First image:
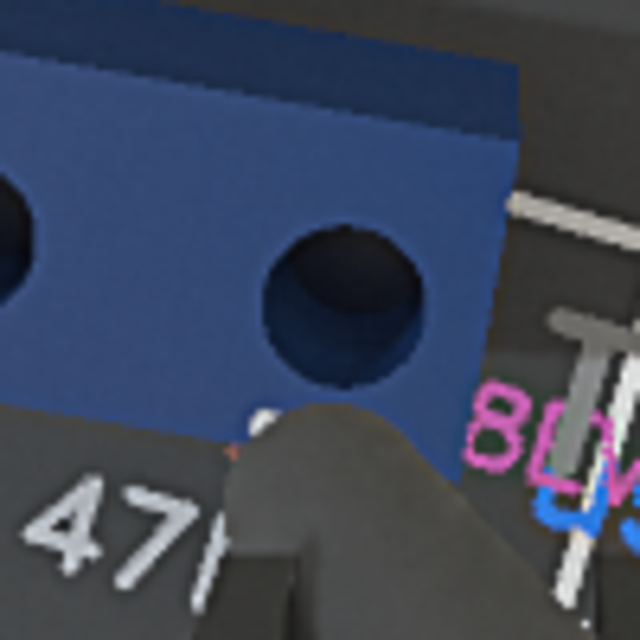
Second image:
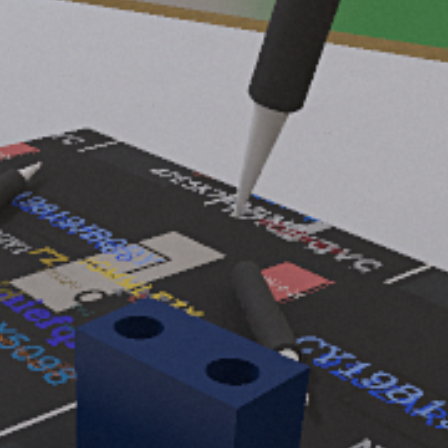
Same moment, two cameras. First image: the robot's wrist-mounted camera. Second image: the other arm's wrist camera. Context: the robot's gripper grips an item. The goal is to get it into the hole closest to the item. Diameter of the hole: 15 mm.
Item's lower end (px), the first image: (265, 422)
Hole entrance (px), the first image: (344, 307)
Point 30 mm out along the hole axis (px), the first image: (322, 392)
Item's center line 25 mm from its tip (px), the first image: (314, 490)
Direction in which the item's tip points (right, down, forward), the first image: [-0.21, 0.03, 0.98]
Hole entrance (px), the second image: (232, 371)
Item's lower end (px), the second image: (236, 215)
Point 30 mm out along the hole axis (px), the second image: (241, 270)
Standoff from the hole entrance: 43.5 mm
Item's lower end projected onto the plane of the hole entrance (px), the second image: (224, 366)
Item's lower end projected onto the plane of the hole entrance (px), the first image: (306, 294)

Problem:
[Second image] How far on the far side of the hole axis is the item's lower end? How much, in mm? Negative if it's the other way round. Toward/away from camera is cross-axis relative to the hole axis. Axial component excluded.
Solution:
2.6

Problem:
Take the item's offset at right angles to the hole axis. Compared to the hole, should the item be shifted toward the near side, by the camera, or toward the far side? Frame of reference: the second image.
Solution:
Toward the near side, 2.6 mm.

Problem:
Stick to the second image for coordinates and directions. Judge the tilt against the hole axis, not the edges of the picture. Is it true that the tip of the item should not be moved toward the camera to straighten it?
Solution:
No

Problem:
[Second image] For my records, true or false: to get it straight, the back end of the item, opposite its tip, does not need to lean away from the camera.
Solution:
False

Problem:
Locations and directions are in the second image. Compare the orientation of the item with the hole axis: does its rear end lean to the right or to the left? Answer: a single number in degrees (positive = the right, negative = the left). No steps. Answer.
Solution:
13

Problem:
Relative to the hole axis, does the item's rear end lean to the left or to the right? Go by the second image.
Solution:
Right
